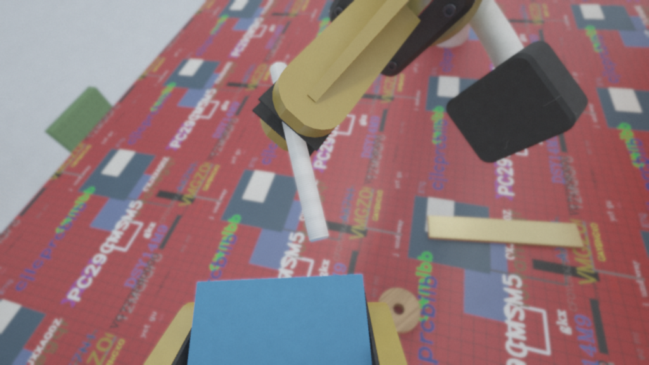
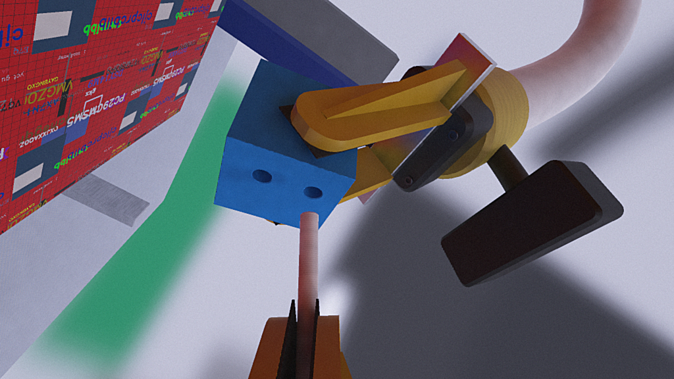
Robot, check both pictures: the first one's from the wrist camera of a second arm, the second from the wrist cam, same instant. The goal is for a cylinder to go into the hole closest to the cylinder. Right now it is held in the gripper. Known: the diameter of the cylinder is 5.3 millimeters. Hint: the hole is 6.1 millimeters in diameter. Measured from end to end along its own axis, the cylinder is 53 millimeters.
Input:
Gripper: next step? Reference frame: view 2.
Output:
Tilt the cylinder's back end 8 deg left and 14 deg toward the camera, pivoting on its leading end. Move the cylinder 4 mm away from the camera. Then slide it straight in.
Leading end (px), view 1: (319, 239)
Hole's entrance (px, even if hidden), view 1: (306, 282)
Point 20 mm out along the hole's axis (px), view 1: (303, 206)
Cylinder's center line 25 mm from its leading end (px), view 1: (298, 152)
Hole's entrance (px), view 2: (312, 193)
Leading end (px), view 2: (309, 213)
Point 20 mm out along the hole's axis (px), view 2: (303, 248)
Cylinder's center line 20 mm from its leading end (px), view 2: (308, 284)
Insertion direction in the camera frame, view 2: [0.09, -0.78, 0.62]
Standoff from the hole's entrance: 11 mm
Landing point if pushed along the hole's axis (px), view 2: (314, 185)
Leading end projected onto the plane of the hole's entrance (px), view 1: (321, 282)

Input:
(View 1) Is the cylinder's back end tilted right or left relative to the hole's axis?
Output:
Left

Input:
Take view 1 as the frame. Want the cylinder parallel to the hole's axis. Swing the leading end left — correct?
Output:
Yes

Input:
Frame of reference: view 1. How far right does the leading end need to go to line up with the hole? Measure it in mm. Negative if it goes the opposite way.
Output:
-4

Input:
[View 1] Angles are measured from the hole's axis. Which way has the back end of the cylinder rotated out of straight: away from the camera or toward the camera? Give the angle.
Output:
Toward the camera, 12°

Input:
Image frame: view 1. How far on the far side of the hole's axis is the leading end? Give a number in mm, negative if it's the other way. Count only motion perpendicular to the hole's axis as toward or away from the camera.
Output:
1
